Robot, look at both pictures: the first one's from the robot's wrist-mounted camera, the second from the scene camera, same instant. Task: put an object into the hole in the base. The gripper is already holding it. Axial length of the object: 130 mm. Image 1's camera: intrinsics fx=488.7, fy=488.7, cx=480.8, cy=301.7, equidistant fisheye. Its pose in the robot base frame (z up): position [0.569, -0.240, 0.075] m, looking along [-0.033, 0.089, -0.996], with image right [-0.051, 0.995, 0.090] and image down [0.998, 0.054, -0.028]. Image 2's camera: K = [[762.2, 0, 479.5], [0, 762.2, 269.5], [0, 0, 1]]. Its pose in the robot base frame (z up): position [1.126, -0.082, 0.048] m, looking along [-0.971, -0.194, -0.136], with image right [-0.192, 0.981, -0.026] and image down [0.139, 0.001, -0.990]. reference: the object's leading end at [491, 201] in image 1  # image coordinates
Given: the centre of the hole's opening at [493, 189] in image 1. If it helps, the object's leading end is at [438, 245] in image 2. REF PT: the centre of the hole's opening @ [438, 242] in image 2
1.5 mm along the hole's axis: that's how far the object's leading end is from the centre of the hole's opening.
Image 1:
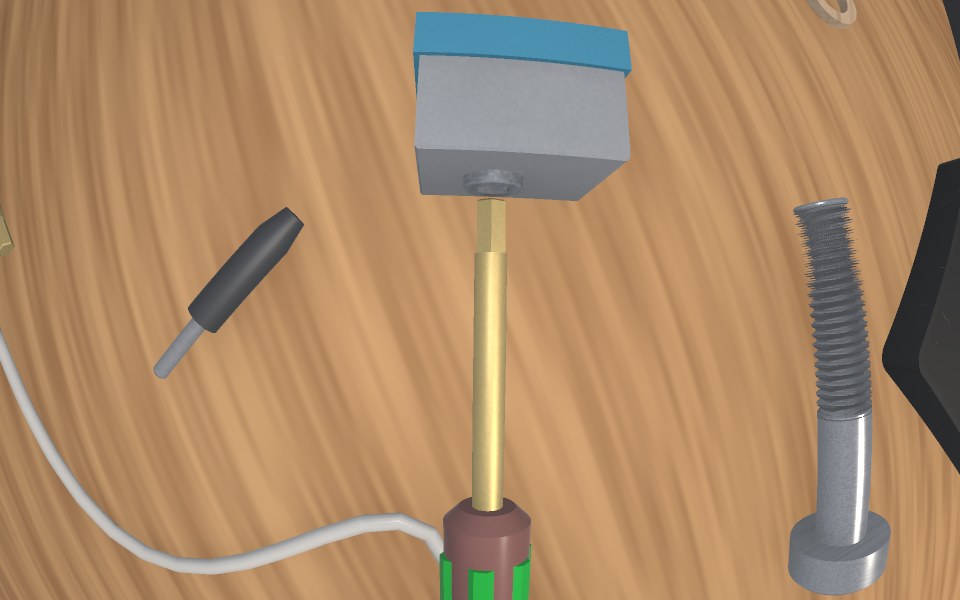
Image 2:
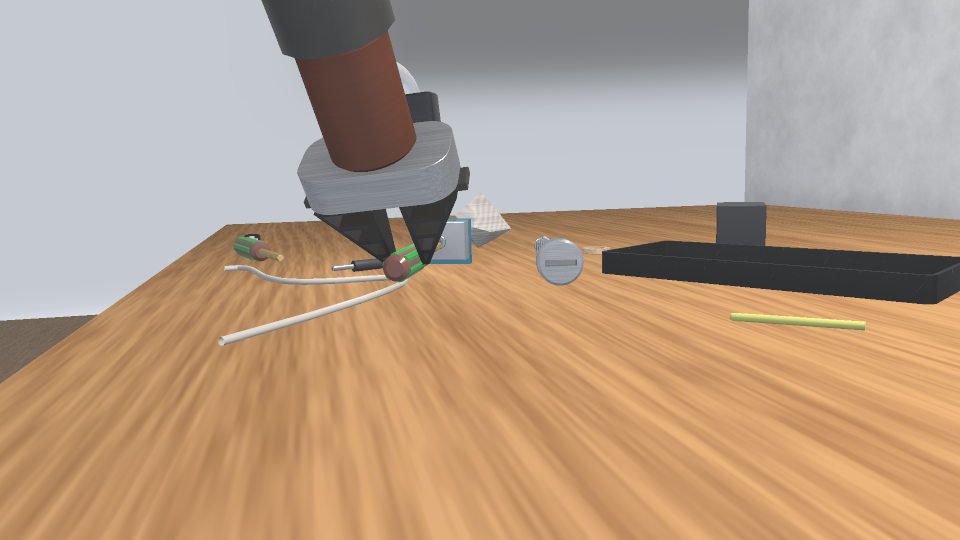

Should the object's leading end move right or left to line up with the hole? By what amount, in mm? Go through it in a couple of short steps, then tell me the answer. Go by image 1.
Tip at [491, 201], hole at [493, 189]
Gap along the axis ≈ 1.5 mm
Pushed straight in, it lands at [491, 193]
Its miss has a component of 1.6 px left
Scale that way ≈ 5.41 px/mm
Offset = 1.6 / 5.41 = 0.3 mm
=> right, 0.3 mm

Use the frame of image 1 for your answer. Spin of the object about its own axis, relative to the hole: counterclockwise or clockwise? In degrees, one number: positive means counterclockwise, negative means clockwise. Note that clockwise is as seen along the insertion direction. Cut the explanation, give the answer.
5

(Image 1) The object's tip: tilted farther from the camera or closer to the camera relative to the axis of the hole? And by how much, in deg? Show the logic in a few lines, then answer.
Tip at [491, 201]
50 mm back along its center line: [487, 467]
If it were straight, that would be at [487, 467]
The difference has a component of 0.2 px farther from the camera
At about 1.58 px/mm, that's 0.2 / 1.58 = 0.1 mm
Its back end leans asin(0.1 / 50) = 0° that way
=> 0 degrees

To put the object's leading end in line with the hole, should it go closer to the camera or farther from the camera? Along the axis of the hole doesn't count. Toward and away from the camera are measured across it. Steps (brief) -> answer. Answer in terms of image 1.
Image 1: tip at [491, 201], hole at [493, 189]
Image 2: tip at [438, 245], hole at [438, 242]
Let g be the gap along the axis, d the offset away from image 1's camera, and s the offset to the right in image 1
s ≈ -0.3 mm
In image 1 it looks 2.1 mm out along the axis: 0.97 g + 0.26 d = 2.1
In image 2 it looks 2.2 mm across the axis (down is positive): 0.95 d + 0.32 s = 2.2
Solving: g = 1.5 mm, d = 2.4 mm
=> closer

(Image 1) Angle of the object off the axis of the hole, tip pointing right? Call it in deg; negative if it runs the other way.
0

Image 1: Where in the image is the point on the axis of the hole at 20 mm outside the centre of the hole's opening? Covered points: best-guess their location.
[491, 299]

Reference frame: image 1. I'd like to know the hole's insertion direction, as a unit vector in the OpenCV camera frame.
[0.01, -1.00, 0.03]

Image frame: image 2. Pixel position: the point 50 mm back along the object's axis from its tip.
[424, 253]

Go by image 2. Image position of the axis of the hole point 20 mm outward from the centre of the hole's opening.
[433, 245]

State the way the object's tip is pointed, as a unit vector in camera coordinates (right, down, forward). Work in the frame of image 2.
[0.15, -0.14, 0.98]

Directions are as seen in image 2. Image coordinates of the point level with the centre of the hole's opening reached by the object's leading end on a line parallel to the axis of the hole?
[438, 245]
